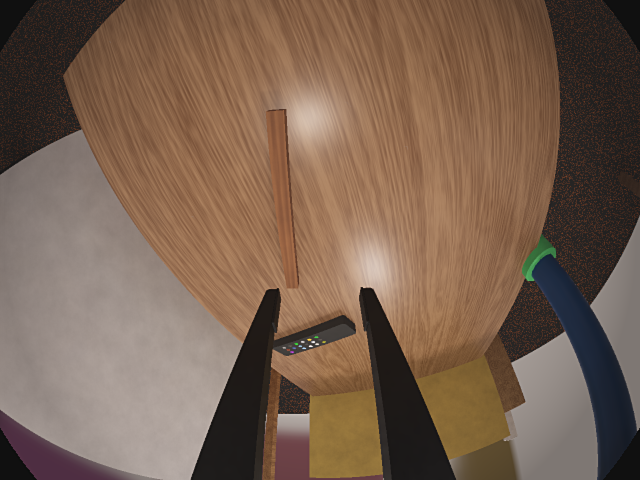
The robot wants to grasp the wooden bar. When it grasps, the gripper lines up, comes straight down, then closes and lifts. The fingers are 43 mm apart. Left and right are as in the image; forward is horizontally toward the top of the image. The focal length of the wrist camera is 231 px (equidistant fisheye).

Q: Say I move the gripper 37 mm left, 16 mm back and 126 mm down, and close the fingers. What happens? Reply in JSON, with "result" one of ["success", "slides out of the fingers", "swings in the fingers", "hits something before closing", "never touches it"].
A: {"result": "never touches it"}
